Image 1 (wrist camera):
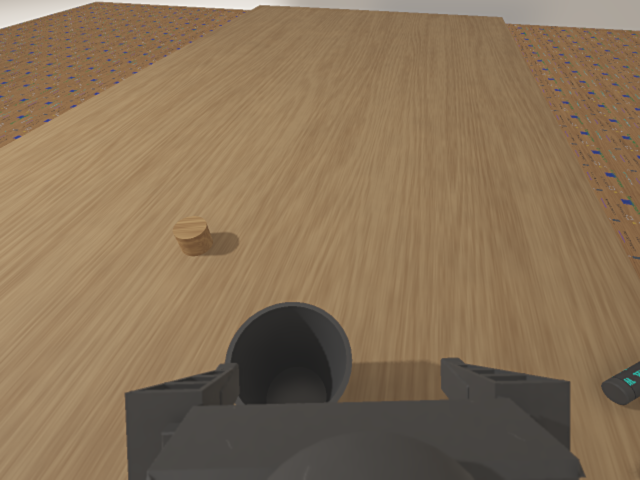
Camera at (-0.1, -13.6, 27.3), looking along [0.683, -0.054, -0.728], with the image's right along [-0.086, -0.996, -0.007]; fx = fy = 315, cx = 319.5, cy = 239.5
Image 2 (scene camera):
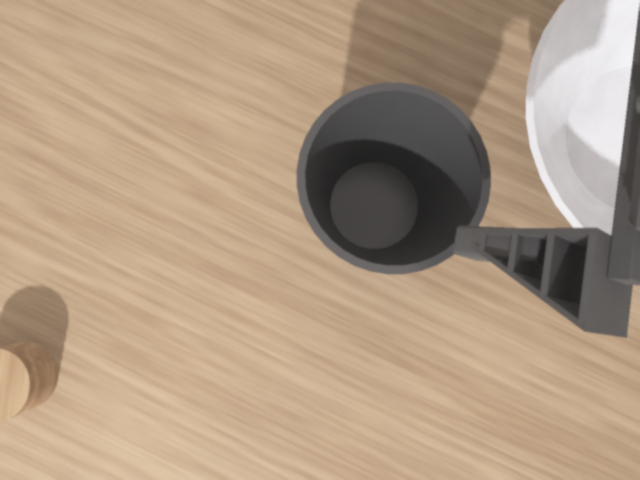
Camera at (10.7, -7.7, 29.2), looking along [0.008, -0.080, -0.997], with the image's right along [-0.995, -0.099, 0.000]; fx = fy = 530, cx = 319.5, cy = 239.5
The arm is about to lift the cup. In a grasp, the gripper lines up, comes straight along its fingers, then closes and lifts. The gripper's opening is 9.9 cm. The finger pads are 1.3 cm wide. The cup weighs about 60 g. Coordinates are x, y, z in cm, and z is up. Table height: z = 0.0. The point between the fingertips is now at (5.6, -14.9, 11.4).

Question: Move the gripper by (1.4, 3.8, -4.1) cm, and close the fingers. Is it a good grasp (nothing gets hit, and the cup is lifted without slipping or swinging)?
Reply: Yes

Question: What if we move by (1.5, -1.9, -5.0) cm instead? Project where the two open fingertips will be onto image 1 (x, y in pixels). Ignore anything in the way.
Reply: (285, 381) and (439, 377)

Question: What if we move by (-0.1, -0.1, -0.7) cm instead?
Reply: (243, 385) and (439, 380)
